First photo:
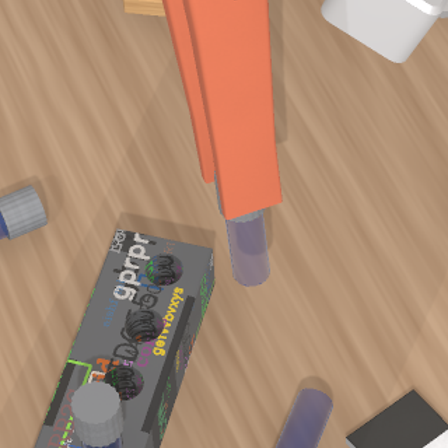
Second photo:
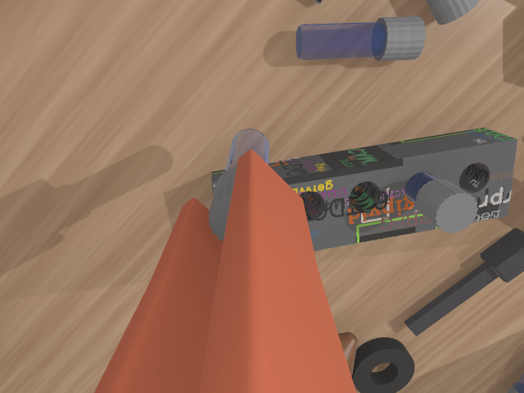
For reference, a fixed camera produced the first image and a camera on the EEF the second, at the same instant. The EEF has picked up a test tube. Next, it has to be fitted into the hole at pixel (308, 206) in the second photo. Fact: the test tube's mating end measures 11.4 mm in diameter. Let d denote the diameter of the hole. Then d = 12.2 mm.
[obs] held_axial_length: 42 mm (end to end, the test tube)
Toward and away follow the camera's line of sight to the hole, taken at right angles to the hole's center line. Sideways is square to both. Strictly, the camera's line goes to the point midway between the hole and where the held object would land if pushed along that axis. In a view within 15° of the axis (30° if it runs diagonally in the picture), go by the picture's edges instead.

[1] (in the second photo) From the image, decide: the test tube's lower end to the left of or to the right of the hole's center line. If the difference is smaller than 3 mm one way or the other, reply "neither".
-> Left
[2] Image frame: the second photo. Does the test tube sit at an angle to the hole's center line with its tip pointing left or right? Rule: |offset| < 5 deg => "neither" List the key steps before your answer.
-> Tip at (250, 145)
10 mm back along its center line: (248, 158)
If it were straight, that would be at (254, 154)
The difference has a component of 7.0 px left
At about 3.51 px/mm, that's 7.0 / 3.51 = 2.0 mm
Its back end leans asin(2.0 / 10) = 12° that way, so its tip points right
So: Right
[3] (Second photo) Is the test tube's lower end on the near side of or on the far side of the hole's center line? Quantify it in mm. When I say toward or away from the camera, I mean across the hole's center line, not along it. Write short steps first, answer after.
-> The second photo: tip at (250, 145), hole at (308, 206)
The first photo: tip at (251, 274), hole at (144, 325)
Let g be the gap along the axis, d the offset away from the second photo's camera, and s the offset to the right in the second photo
s ≈ -7.6 mm
In the second photo it looks -25.3 mm out along the axis: 0.46 g + 0.89 d + 0.05 s = -25.3
In the first photo it looks 11.2 mm out along the axis: 0.54 g + 0.04 d - 0.84 s = 11.2
Solving: g = 11.4 mm, d = -33.9 mm
So: 33.9 mm to the near side
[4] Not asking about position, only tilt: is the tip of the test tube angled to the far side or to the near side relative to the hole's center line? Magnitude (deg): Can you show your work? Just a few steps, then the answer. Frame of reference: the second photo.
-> Tip at (250, 145)
10 mm back along its center line: (248, 158)
If it were straight, that would be at (254, 154)
The difference has a component of 1.8 px to the far side
At about 3.37 px/mm, that's 1.8 / 3.37 = 0.5 mm
Its back end leans asin(0.5 / 10) = 3° that way, so its tip points to the near side
So: 3 deg to the near side
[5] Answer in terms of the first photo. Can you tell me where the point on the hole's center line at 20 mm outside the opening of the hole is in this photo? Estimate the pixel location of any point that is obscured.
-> (139, 289)
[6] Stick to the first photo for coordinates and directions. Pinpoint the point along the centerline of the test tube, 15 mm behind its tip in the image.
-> (247, 239)
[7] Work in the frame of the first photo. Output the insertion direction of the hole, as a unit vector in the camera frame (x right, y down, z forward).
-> [0.06, 0.61, 0.79]
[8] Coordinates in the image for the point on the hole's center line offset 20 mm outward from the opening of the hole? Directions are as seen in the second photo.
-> (323, 231)
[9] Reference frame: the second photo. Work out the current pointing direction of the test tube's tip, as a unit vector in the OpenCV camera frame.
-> [0.02, -0.50, 0.87]
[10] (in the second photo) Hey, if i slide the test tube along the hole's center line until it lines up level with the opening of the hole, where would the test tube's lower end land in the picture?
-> (246, 136)
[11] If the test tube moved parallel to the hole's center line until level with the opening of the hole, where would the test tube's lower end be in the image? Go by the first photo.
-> (252, 295)
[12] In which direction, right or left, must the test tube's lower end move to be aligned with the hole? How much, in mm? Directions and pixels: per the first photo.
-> 34.1 mm left
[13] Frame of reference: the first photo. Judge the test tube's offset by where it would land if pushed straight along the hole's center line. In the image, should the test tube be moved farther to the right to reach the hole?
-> No
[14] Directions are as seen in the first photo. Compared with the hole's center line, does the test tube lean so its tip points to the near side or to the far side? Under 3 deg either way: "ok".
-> Near side
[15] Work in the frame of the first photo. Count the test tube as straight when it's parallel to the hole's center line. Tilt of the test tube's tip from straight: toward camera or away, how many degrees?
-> Toward, 12°
